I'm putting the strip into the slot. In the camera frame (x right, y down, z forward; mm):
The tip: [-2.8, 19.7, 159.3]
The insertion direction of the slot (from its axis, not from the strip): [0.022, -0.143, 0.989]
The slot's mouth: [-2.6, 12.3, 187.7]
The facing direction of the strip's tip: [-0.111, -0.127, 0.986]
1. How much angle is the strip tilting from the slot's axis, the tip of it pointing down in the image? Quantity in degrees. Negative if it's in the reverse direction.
0.9

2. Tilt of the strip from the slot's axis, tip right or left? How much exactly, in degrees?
Left, 7.6°

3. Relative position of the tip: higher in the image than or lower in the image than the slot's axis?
Lower

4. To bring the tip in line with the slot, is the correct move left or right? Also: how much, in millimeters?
0 mm
